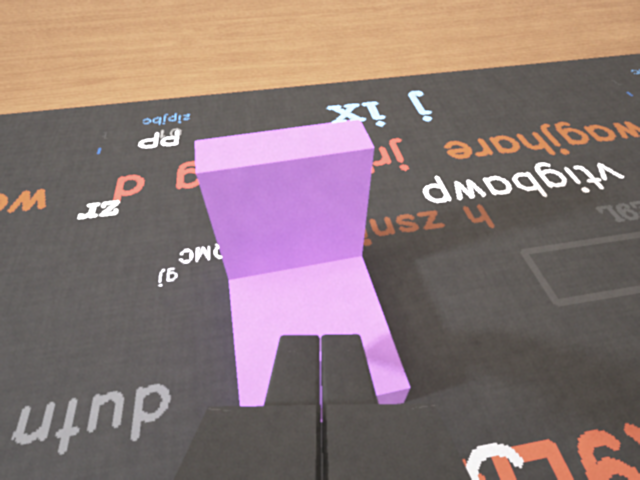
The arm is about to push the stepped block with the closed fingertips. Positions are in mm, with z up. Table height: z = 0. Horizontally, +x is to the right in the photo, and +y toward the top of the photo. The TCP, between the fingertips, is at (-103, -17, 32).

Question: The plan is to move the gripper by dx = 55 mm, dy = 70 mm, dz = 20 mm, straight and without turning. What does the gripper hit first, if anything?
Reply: Nothing
